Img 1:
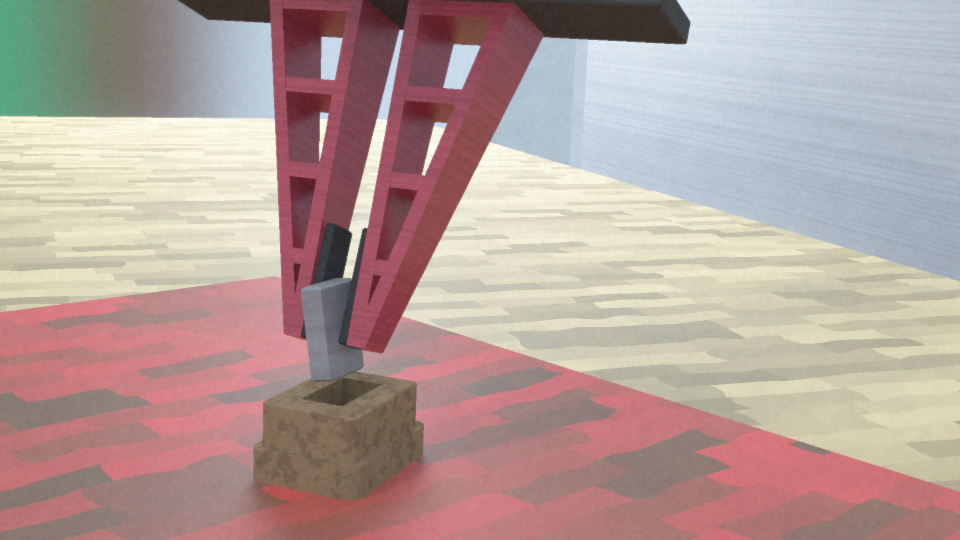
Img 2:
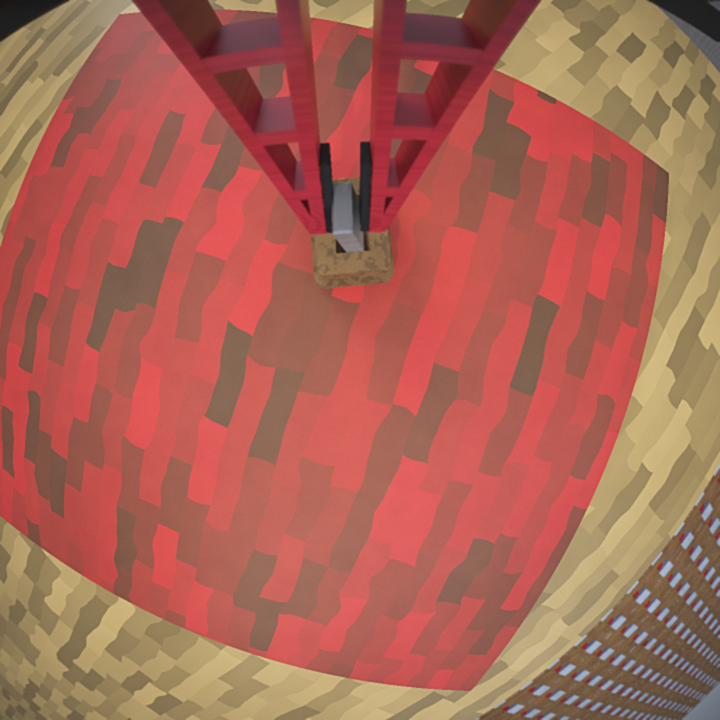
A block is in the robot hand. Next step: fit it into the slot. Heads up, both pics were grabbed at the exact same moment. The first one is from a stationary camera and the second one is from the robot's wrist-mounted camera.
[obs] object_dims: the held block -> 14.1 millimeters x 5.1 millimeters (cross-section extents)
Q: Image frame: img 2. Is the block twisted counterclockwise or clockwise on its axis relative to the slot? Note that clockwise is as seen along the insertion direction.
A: Clockwise
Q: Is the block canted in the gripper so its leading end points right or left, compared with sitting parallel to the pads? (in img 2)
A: Right
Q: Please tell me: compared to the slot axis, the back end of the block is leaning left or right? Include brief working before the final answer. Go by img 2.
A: Leading end at (355, 230)
20 mm back along its center line: (342, 208)
If it were straight, that would be at (355, 209)
The difference has a component of 13.5 px left
At about 3.95 px/mm, that's 13.5 / 3.95 = 3.4 mm
Its back end leans asin(3.4 / 20) = 10° that way, so its leading end points right
Answer: Left
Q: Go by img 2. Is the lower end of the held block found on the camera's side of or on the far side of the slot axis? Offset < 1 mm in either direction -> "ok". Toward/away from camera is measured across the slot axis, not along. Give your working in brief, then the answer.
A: Img 2: leading end at (355, 230), slot at (350, 223)
Img 1: leading end at (338, 375), slot at (342, 391)
Let g be the gap along the axis, d the offset away from img 2's camera, and s the offset to the right in img 2
s ≈ 1.5 mm
In img 2 it looks -2.3 mm out along the axis: 0.3 g + 0.95 d - 0.02 s = -2.3
In img 1 it looks 3.5 mm out along the axis: 0.96 g + 0.24 d - 0.17 s = 3.5
Solving: g = 4.9 mm, d = -3.9 mm
Answer: Camera's side
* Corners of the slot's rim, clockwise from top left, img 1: (300, 398), (342, 377), (382, 384), (342, 406)
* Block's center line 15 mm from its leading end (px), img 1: (330, 310)
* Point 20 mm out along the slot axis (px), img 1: (344, 306)
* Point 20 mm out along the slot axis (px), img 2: (350, 201)
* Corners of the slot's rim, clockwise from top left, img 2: (331, 196), (364, 194), (369, 250), (336, 253)
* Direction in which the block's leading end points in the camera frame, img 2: [0.15, -0.05, 0.99]
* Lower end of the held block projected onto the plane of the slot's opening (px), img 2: (354, 234)
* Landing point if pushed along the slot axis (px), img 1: (338, 396)
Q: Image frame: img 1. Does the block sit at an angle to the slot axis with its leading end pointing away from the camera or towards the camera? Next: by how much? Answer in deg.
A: 6 degrees towards
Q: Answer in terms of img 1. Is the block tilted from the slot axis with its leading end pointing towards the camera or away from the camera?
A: Towards
